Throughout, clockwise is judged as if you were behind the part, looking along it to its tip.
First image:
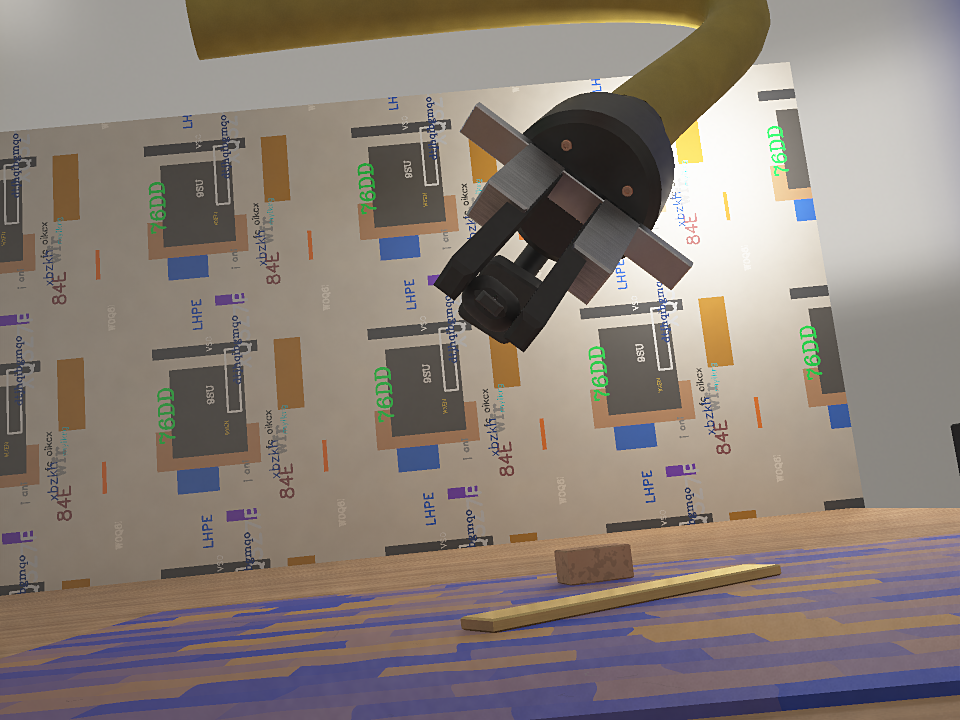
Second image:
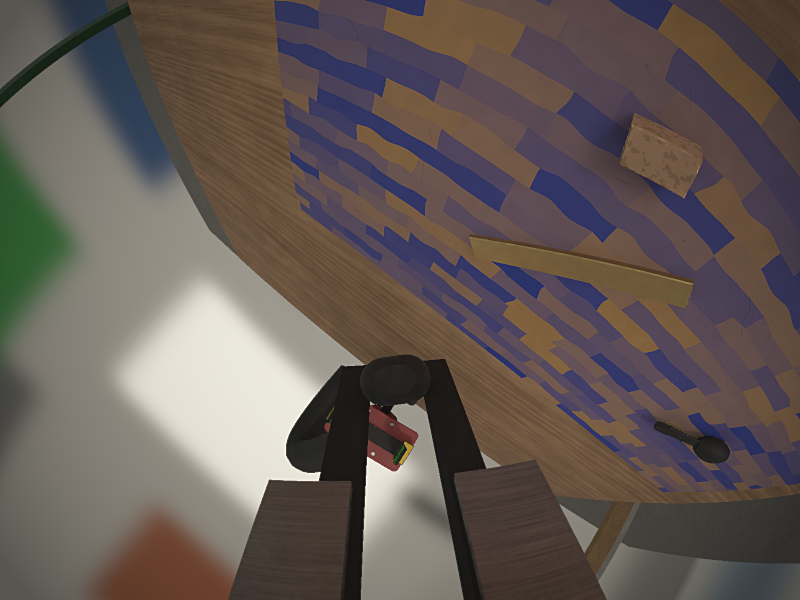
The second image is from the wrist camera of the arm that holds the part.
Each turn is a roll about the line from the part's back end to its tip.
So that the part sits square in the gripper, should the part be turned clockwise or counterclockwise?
clockwise
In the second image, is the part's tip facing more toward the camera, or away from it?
away
